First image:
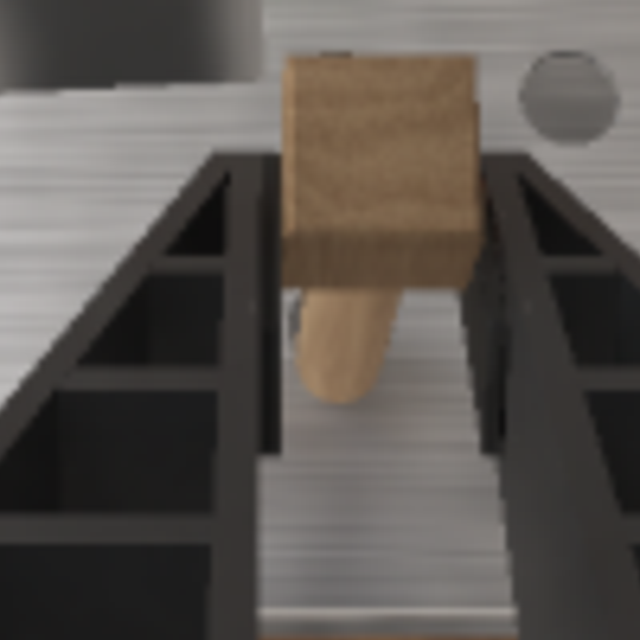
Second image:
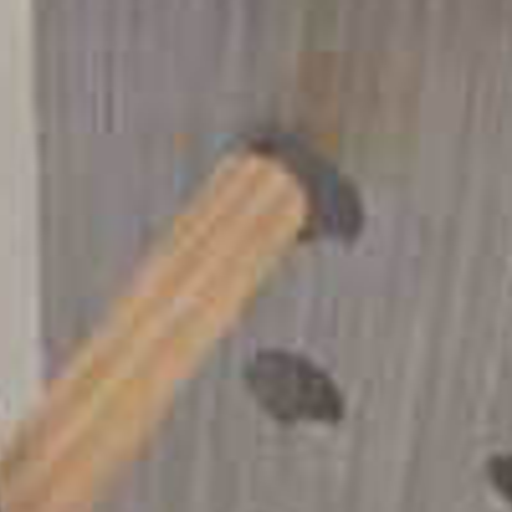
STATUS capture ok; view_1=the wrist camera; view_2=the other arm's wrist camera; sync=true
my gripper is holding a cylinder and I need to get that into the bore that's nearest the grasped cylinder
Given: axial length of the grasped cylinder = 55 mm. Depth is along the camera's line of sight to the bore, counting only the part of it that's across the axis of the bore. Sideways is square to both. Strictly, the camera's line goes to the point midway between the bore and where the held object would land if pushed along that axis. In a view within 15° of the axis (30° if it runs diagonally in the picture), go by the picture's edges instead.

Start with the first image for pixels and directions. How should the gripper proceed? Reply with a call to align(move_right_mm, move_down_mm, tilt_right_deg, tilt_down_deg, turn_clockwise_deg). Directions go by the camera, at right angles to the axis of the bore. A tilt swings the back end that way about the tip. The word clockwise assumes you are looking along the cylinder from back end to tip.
align(0.2, -3.2, -1, 1, 0)
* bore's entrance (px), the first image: [340, 326]
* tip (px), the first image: [338, 360]
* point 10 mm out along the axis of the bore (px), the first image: [343, 298]
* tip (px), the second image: [262, 194]
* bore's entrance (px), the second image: [310, 201]
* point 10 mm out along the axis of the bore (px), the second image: [241, 286]
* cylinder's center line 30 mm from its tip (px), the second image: [47, 477]
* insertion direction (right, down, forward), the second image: [0.49, -0.65, 0.58]
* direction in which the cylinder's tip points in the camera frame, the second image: [0.47, -0.67, 0.57]
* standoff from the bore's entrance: 1.4 mm
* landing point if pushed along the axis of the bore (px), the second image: [271, 183]
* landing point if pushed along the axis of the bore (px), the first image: [338, 363]
